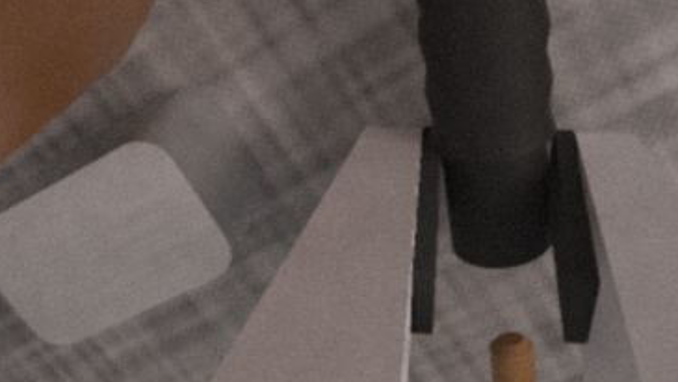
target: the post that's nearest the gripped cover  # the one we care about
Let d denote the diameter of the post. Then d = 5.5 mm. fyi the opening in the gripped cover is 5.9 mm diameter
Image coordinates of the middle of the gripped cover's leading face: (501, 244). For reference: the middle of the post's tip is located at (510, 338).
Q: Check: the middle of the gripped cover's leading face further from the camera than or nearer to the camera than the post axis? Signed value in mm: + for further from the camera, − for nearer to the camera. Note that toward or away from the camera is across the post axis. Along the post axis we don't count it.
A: 5

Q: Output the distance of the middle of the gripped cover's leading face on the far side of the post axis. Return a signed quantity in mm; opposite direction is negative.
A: 5

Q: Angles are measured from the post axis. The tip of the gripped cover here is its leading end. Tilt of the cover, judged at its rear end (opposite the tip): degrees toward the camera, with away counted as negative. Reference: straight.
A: 2°

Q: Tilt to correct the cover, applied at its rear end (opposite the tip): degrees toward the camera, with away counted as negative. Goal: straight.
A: -2°

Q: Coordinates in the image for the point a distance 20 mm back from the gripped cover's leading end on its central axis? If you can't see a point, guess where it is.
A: (488, 94)

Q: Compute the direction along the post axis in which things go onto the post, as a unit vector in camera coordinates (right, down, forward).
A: [0.18, 0.87, 0.45]

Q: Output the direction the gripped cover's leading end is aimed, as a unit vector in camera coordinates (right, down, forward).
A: [0.18, 0.85, 0.49]

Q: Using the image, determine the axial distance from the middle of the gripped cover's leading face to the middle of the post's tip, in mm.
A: 11

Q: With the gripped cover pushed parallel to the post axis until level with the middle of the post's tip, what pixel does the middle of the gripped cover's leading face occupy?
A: (507, 315)

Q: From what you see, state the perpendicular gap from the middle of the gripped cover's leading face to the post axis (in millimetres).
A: 5
